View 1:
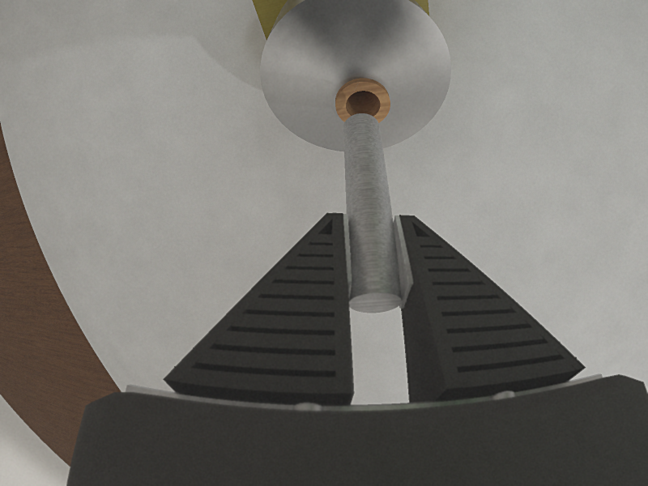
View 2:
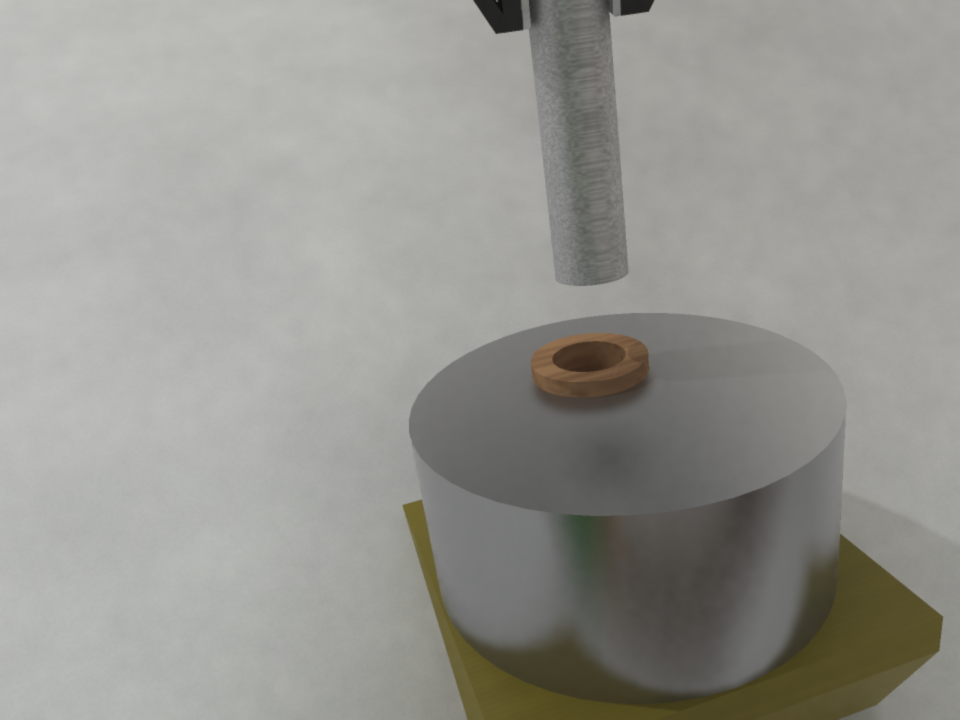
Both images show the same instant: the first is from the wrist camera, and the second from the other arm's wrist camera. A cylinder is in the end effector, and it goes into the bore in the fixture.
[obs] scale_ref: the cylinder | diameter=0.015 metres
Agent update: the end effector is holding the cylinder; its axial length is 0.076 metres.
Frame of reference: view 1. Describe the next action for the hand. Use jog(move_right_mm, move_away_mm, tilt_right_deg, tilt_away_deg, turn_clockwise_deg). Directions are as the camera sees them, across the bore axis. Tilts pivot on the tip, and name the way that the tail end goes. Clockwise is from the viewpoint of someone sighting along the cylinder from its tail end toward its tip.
jog(2.1, 0.4, 1, -3, 0)
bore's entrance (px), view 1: [363, 105]
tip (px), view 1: [361, 127]
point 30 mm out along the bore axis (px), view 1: [368, 145]
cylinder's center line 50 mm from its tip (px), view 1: [370, 226]
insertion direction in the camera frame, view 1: [0.01, -0.81, 0.58]
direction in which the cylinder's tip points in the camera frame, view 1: [0.02, -0.84, 0.54]
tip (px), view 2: [591, 274]
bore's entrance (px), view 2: [588, 356]
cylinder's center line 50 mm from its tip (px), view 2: [568, 13]
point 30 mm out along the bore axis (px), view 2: [576, 219]
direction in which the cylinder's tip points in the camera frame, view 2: [0.13, 0.93, 0.35]
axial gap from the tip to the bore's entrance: 18.1 mm
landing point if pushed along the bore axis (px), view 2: [598, 354]
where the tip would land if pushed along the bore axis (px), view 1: [358, 105]
